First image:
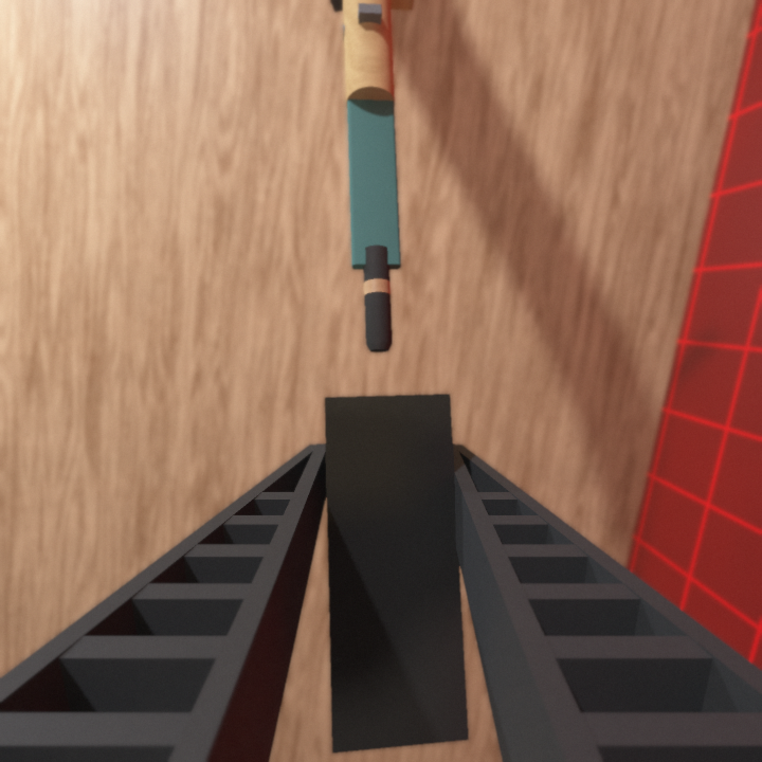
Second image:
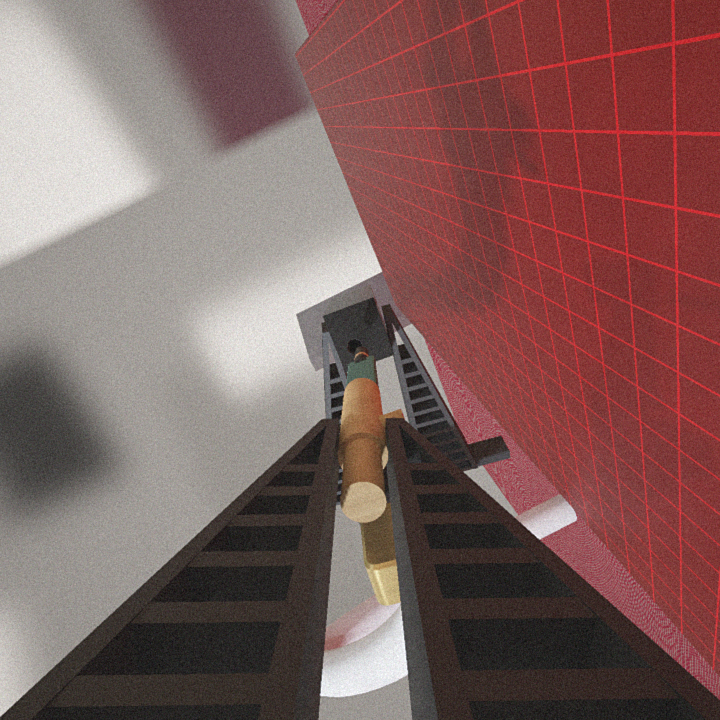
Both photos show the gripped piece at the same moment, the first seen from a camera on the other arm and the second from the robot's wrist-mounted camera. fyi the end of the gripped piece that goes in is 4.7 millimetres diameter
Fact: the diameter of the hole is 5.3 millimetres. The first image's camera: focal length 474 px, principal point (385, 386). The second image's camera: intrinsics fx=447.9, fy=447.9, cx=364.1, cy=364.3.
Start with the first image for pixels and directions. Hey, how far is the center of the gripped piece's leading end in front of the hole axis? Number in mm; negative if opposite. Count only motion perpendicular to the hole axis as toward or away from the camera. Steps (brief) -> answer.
The first image: tip at (379, 351), hole at (367, 400)
The second image: tip at (361, 352), hole at (354, 346)
Let g be the gap along the axis, d the offset away from the first image's camera, and s the offset to the right in the first image
s ≈ 2.4 mm
In the first image it looks 8.4 mm out along the axis: 1.0 g - 0.09 d = 8.4
In the second image it looks 1.8 mm out along the axis: 0.22 g - 0.92 d - 0.33 s = 1.8
Solving: g = 8.3 mm, d = -0.8 mm
Answer: +0.8
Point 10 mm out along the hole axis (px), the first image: (365, 343)
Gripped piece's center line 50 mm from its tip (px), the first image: (369, 83)
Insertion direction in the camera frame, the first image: [0.04, 0.99, -0.12]
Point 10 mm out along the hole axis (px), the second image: (354, 352)
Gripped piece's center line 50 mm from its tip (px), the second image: (362, 401)
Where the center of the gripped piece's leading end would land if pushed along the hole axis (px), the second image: (361, 346)
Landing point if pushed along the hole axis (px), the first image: (381, 399)
